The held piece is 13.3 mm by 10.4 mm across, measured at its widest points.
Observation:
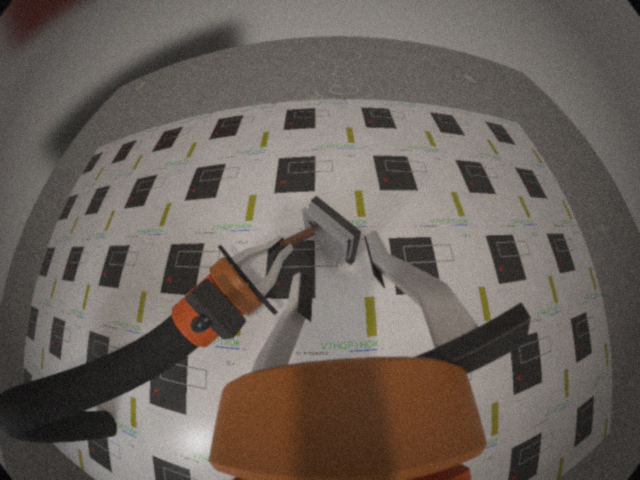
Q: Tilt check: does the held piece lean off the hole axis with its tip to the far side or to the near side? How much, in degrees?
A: Near side, 8 degrees
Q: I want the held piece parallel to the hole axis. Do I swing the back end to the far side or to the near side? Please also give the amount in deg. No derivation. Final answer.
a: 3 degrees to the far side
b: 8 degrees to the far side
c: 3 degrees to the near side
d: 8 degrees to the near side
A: d
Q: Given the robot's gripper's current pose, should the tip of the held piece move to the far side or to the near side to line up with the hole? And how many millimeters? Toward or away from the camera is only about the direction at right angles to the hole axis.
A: Unclear from this view: somewhere between 11.0 mm to the near side and 6.0 mm to the far side. I'd look again from closer, or from another side.
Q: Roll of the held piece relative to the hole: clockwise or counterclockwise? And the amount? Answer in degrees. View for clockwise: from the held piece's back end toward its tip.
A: Hard to tell from this view: somewhere between 8 degrees clockwise and 38 degrees counterclockwise. A closer look or another angle would help.
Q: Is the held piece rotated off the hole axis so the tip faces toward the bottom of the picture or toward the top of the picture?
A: Down
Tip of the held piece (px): [313, 230]
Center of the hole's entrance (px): [312, 225]
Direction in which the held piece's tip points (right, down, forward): [0.88, -0.44, 0.17]
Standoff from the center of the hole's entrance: 2.9 mm
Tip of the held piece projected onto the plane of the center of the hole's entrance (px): [315, 229]
